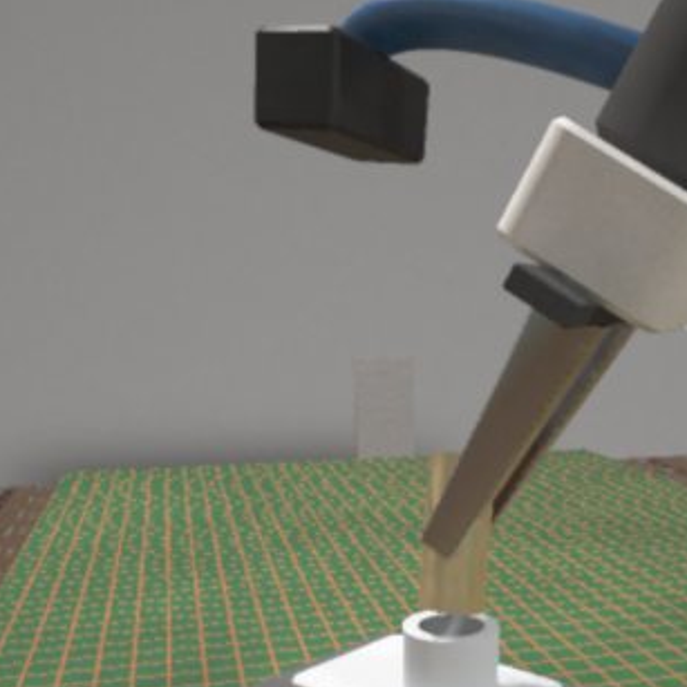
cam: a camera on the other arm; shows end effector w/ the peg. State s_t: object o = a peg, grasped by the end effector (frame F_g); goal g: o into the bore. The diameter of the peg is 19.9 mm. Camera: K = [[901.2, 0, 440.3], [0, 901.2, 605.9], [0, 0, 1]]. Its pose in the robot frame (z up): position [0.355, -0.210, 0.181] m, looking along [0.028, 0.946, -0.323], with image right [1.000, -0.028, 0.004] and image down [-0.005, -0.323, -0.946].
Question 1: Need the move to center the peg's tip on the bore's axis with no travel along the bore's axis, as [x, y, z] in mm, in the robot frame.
[0.3, 0.8, 0.0]
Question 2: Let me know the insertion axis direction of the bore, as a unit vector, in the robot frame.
[0.00, 0.00, -1.00]
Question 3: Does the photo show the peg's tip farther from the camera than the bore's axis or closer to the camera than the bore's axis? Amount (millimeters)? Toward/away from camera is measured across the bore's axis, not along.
Closer, 0.8 mm
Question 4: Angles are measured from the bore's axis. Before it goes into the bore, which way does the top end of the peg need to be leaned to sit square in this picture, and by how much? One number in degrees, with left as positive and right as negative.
4°
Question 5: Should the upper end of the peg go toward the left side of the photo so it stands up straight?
Yes
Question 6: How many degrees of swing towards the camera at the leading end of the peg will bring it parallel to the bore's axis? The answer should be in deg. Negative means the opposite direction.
-12
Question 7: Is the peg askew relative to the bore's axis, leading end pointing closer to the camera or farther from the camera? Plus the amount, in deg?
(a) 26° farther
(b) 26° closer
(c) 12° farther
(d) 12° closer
d
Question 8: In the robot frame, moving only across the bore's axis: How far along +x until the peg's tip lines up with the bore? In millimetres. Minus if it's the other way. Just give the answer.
0.3
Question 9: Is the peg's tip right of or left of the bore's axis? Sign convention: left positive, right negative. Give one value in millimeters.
0.3
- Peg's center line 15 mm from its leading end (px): [454, 560]
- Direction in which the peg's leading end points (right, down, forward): [-0.08, 0.99, 0.12]
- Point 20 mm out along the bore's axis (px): [451, 562]
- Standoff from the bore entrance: 5.2 mm
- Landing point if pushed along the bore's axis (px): [450, 625]
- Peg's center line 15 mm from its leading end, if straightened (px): [450, 562]
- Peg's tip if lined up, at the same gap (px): [451, 609]
